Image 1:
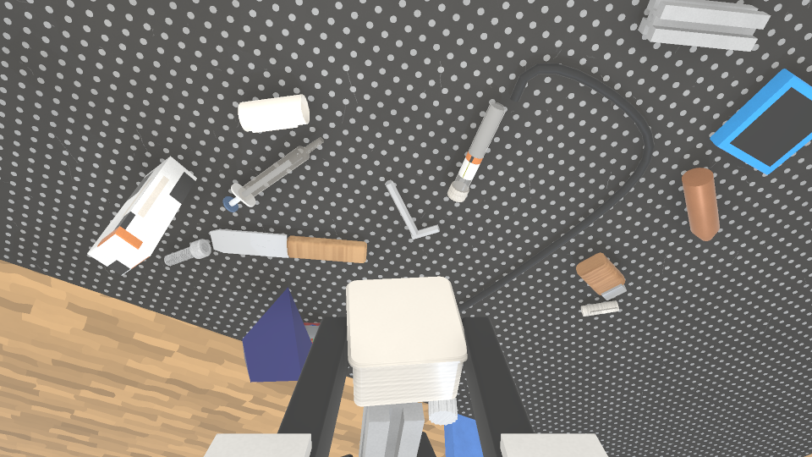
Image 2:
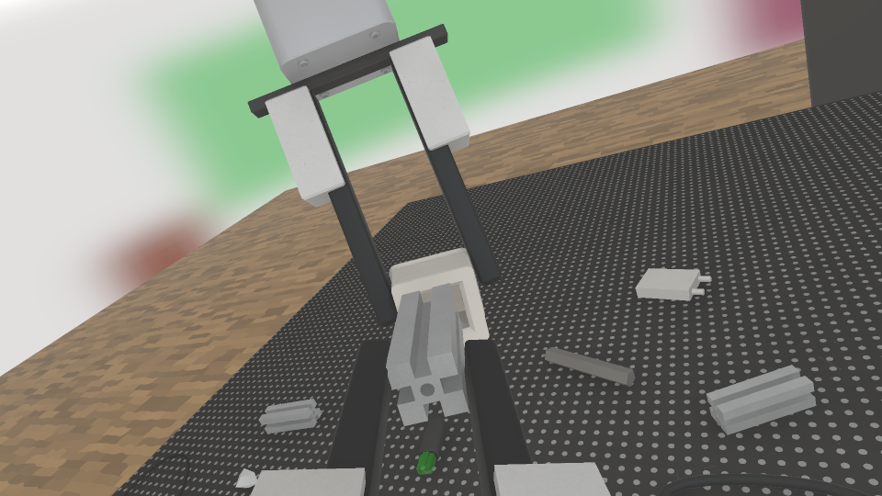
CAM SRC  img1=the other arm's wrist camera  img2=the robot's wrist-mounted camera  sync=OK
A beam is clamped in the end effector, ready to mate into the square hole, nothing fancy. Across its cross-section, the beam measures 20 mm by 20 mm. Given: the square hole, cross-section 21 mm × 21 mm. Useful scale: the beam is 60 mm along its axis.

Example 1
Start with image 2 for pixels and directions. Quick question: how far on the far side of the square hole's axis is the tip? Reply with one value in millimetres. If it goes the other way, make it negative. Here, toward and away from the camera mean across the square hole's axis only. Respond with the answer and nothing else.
-7.2
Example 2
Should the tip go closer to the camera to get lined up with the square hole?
No
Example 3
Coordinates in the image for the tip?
x=432, y=311
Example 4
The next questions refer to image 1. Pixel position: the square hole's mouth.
x=401, y=359
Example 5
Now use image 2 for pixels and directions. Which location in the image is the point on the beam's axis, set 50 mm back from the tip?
x=428, y=372
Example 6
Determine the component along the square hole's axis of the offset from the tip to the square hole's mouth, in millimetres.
12.1 mm
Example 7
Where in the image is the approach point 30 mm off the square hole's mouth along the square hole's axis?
x=447, y=346
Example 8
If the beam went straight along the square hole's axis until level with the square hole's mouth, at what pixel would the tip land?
x=430, y=299
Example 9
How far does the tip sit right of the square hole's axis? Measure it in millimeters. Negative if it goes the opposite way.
-3.5
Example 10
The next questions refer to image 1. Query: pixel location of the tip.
x=394, y=397
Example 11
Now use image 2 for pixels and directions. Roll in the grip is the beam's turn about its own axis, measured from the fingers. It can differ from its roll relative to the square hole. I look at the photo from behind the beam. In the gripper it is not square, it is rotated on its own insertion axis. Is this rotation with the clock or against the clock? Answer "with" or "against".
against
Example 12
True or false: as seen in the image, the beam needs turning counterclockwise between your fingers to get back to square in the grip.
False
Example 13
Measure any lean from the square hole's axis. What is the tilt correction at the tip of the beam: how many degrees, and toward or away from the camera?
2° toward the camera
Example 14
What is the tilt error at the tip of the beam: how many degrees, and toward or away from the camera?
2° away from the camera
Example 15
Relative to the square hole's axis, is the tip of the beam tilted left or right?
Right
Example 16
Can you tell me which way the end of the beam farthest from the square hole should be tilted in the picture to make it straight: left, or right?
Right
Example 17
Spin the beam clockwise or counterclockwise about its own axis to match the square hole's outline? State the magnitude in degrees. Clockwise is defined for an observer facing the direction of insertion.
Clockwise, 1°
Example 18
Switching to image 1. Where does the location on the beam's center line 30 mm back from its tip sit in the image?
x=387, y=443
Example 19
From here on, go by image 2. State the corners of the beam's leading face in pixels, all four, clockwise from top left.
x=401, y=295, x=449, y=282, x=462, y=327, x=415, y=339
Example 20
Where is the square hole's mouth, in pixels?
x=441, y=313
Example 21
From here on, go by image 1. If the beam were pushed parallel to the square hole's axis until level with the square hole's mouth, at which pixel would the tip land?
x=395, y=377
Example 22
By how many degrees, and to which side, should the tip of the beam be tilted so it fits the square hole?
4° to the left
